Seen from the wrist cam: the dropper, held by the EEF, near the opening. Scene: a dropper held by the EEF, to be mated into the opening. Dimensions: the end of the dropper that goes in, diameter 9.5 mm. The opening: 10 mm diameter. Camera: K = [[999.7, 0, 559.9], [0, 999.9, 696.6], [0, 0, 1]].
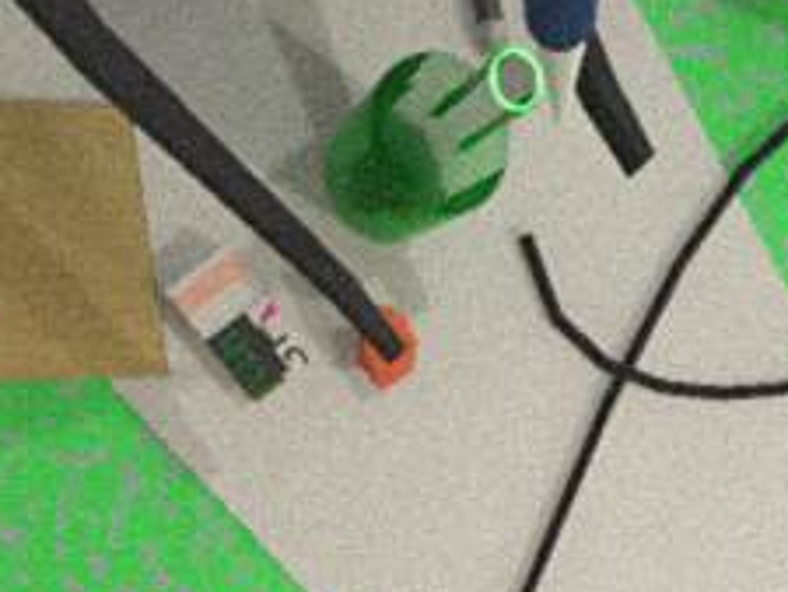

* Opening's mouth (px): (516, 79)
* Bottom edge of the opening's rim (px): (516, 105)
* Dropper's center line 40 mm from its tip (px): (560, 26)
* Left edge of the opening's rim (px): (494, 76)
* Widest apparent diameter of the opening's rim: 53 px
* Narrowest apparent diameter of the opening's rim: 42 px
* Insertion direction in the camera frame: [-0.39, -0.28, 0.88]
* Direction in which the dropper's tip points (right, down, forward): [0.00, -0.19, 0.98]
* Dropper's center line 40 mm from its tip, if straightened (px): (656, 66)
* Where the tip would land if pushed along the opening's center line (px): (514, 148)

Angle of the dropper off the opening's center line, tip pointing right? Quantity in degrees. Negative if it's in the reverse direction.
23

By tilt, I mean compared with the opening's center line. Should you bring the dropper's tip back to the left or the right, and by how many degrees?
The left, 23°

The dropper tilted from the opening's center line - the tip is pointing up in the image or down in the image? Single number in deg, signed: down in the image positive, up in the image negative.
7

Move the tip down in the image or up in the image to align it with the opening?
Up

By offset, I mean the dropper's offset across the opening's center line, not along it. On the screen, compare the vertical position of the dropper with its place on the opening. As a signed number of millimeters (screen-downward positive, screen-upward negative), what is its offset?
+13.4 mm
